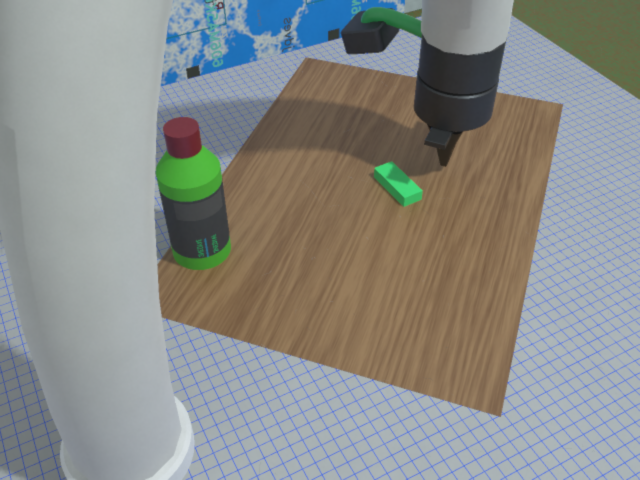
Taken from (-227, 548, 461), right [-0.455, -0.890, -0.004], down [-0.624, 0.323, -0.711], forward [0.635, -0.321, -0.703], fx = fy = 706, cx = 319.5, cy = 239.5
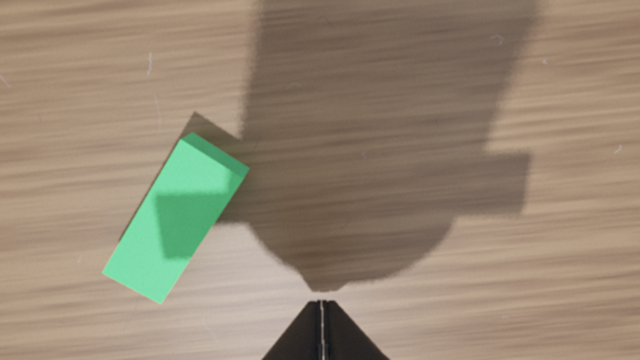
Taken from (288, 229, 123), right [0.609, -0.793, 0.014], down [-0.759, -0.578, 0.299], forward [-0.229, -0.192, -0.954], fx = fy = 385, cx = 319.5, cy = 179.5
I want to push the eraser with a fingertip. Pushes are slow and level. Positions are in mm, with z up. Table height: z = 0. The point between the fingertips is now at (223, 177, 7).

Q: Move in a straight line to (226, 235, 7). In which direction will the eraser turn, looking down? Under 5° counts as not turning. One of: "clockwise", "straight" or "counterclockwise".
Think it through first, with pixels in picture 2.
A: The push goes from (321, 306) to (183, 206).
In picture 2, it goes mostly left.
The center of mass is at (176, 220).
The push's line passes above the center of mass.
Pushing left, above the center of mass, turns it counterclockwise.
Answer: counterclockwise

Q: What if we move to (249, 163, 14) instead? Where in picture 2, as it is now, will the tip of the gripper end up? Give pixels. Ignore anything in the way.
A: (402, 287)
